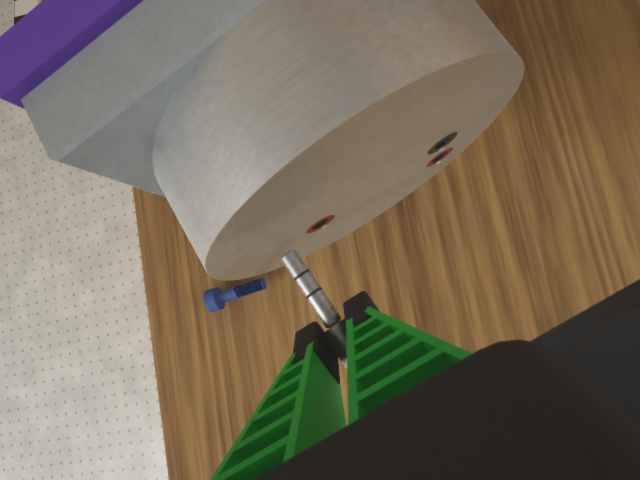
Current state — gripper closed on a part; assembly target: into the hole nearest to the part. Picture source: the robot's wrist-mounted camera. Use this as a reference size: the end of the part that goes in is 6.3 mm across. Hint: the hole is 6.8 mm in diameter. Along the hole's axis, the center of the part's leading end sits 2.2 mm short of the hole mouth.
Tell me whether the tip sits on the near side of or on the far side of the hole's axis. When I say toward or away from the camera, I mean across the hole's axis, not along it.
far side
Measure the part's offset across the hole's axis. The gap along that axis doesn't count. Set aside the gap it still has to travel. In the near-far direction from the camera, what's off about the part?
It's too far from the camera.
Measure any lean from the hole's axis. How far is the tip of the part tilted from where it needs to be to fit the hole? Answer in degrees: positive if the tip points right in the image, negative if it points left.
-3°
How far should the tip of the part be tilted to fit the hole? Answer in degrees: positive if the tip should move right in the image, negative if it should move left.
+3°
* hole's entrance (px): [320, 224]
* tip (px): [287, 253]
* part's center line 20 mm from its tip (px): [318, 300]
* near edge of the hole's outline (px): [319, 222]
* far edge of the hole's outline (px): [321, 226]
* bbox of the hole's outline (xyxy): [312, 218, 328, 229]
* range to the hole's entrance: 14.7 cm
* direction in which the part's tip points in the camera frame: [-0.56, -0.81, 0.18]
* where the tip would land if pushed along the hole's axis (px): [284, 248]
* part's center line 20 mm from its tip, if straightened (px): [316, 302]
